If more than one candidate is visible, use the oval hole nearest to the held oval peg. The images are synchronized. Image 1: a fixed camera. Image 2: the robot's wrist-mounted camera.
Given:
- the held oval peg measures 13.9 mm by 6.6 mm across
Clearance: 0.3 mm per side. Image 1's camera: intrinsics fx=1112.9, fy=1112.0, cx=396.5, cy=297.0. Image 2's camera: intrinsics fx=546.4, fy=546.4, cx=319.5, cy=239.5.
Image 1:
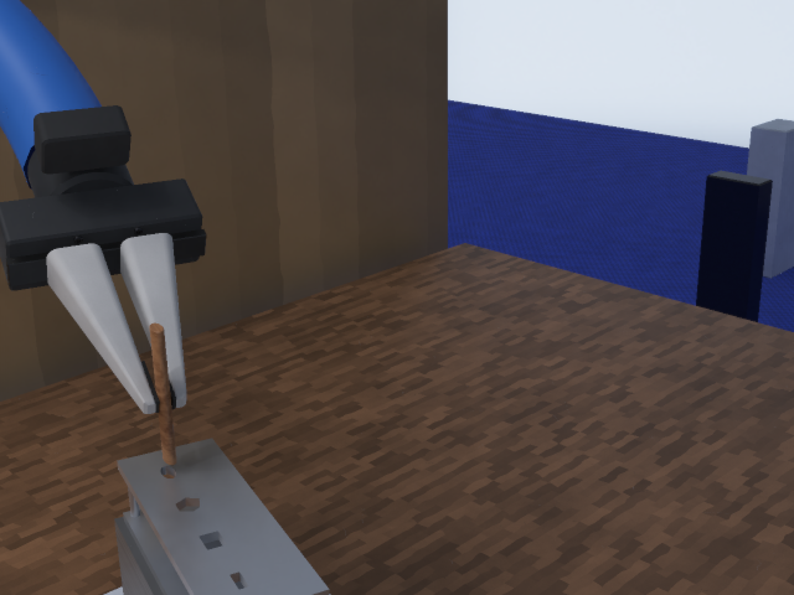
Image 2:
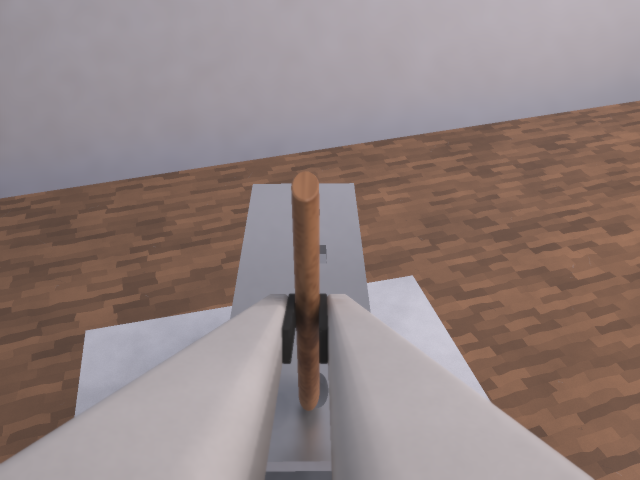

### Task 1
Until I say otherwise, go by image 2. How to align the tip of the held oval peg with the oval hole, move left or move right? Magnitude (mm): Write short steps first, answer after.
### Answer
Bottom at [308, 393], oval hole at [317, 389]
Gap along the axis ≈ 4.4 mm
Pushed straight in, it lands at [309, 402]
Its miss has a component of 8.3 px left
Scale that way ≈ 3.09 px/mm
Offset = 8.3 / 3.09 = 2.7 mm
Final answer: 2.7 mm right
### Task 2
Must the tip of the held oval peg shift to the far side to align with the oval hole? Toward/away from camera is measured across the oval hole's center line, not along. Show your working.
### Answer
Image 2: bottom at [308, 393], oval hole at [317, 389]
Image 1: bottom at [169, 459], oval hole at [168, 472]
Let g be the gap along the axis, d the offset away from image 2's camera, and s the offset to the right in image 2
s ≈ -2.7 mm
In image 2 it looks -1.1 mm out along the axis: 0.63 g + 0.78 d + 0.01 s = -1.1
In image 1 it looks 6.5 mm out along the axis: 0.88 g - 0.47 d - 0.11 s = 6.5
Solving: g = 4.4 mm, d = -4.9 mm
Final answer: Yes
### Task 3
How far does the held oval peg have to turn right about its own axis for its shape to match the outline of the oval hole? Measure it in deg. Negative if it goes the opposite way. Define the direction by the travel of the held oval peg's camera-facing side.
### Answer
1
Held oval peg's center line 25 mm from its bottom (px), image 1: [165, 417]
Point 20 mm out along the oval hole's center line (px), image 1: [164, 438]
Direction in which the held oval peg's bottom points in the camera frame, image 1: [0.02, 0.94, 0.35]
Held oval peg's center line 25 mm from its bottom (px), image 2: [307, 337]
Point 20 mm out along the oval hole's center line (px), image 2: [317, 346]
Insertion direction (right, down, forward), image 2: [0.00, 0.81, 0.58]
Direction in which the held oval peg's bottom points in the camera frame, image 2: [0.00, 0.81, 0.58]
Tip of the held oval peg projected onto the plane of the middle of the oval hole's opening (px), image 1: [170, 467]
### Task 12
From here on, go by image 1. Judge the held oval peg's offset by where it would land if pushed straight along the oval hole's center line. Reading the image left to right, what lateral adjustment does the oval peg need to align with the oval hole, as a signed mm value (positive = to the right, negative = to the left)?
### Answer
-1.4 mm
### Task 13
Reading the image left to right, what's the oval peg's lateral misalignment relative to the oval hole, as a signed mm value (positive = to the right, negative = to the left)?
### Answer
+1.4 mm
